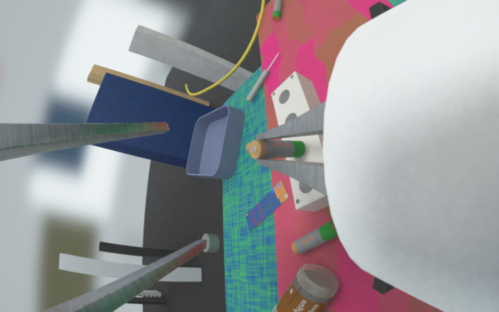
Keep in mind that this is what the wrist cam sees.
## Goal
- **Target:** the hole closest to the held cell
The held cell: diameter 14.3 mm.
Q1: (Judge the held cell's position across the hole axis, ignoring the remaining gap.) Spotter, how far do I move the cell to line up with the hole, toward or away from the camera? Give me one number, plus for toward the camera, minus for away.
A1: -6.4 mm
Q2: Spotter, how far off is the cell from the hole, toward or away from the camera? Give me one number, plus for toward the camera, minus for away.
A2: +6.4 mm
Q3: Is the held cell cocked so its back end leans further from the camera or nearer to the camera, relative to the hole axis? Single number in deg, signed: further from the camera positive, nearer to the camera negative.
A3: -7
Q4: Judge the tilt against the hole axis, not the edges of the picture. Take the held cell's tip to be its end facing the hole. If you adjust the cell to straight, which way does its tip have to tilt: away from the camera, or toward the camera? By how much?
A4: Toward the camera, 7 degrees
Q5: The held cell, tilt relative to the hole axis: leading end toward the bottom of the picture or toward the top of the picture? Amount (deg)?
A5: up, 13 deg
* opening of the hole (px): (298, 149)
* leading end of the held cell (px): (299, 148)
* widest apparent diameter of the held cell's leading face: 16 px
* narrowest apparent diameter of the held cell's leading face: 12 px
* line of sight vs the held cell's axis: 41 deg
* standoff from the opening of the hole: 5.3 mm
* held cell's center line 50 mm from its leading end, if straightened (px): (254, 132)
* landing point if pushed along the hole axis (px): (303, 150)
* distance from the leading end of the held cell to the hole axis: 6.5 mm
